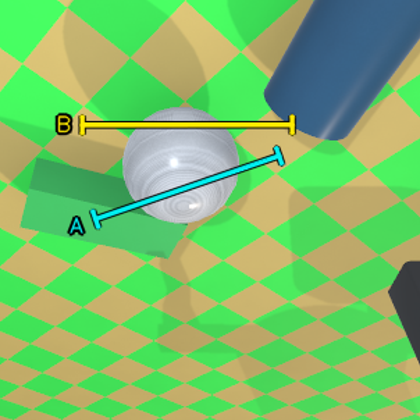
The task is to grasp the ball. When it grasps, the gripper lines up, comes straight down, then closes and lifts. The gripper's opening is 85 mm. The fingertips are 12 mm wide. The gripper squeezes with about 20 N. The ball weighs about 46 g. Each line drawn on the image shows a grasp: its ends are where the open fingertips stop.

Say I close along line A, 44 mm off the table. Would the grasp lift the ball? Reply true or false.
false
